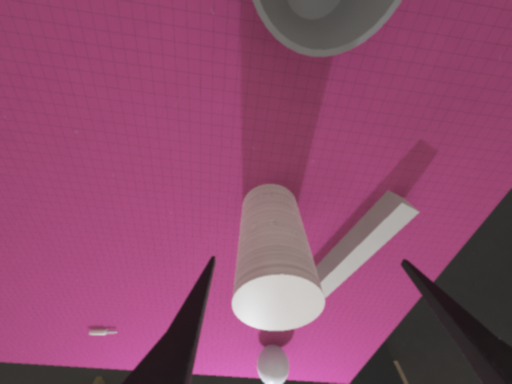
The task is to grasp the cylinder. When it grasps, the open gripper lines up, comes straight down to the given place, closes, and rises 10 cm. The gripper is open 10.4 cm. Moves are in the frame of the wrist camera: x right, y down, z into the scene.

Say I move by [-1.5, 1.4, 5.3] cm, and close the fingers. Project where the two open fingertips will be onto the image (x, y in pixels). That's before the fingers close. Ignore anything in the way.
[209, 254] and [337, 257]

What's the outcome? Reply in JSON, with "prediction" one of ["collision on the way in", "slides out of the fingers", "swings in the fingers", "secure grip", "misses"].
{"prediction": "secure grip"}

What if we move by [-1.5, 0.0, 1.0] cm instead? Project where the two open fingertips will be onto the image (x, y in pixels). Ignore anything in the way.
[193, 253] and [364, 256]

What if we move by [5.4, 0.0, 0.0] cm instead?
[312, 258] and [498, 261]

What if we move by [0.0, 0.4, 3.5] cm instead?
[224, 248] and [368, 250]

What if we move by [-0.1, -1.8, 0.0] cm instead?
[214, 225] and [400, 228]

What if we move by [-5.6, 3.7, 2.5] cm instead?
[140, 301] and [293, 303]

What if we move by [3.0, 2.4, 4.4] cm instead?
[266, 272] and [402, 274]

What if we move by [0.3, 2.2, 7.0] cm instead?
[233, 258] and [351, 260]

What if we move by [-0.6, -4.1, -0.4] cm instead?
[203, 185] and [396, 189]
